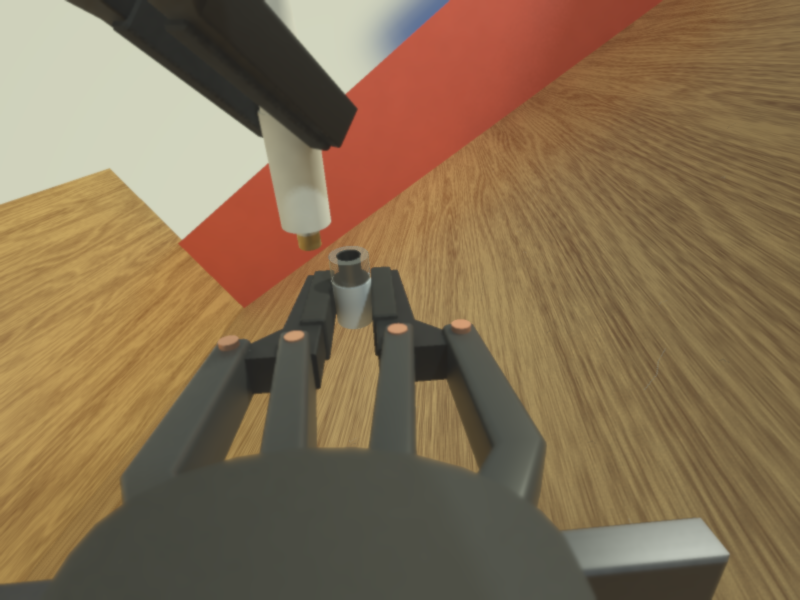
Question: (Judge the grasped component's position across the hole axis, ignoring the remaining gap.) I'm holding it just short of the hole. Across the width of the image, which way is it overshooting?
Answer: To the left.
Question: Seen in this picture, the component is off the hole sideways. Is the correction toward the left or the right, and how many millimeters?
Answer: Toward the right, 10.3 mm
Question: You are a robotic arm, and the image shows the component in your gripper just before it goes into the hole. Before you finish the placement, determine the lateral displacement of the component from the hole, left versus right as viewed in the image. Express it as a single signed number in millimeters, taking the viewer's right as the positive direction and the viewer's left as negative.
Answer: -10.3 mm
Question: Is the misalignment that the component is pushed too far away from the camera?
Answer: No
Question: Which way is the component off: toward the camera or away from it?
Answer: Toward the camera, 6.6 mm.
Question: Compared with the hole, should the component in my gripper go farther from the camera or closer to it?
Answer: It should go farther from the camera.
